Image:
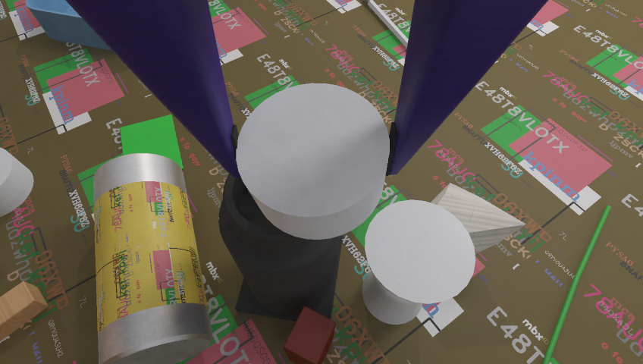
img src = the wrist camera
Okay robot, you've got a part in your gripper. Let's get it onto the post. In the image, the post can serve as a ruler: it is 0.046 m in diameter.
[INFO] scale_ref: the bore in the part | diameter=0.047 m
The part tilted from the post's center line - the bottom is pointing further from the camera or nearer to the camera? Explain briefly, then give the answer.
If it were straight, the part would be seen about 33° from end-on
It's seen about 26° from end-on
Its upper end leans 33 - 26 = 7° nearer to the camera, so its bottom points further from the camera
=> further

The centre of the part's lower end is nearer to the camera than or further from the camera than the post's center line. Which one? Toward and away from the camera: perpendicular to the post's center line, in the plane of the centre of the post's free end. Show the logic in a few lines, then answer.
Bottom at [318, 176], post at [275, 188]
Gap along the axis ≈ 15.1 mm
Pushed straight on, it lands at [318, 195]
Its miss has a component of 11.7 px nearer to the camera
Scale that way ≈ 2.0 px/mm
Offset = 11.7 / 2.0 = 5.8 mm
=> nearer

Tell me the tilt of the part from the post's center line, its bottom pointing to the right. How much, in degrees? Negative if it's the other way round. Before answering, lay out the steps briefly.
Bottom at [318, 176]
20 mm back along its center line: [313, 151]
If it were straight, that would be at [317, 145]
The difference has a component of 5.5 px to the left
At about 2.87 px/mm, that's 5.5 / 2.87 = 1.9 mm
Its upper end leans asin(1.9 / 20) = 5° that way, so its bottom points to the right
=> 5

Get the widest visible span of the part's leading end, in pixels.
131 px

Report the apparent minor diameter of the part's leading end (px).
117 px

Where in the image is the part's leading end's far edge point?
[310, 122]

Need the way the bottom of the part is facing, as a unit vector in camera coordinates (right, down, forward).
[0.08, 0.42, 0.90]

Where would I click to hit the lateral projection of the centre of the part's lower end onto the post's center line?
[272, 168]
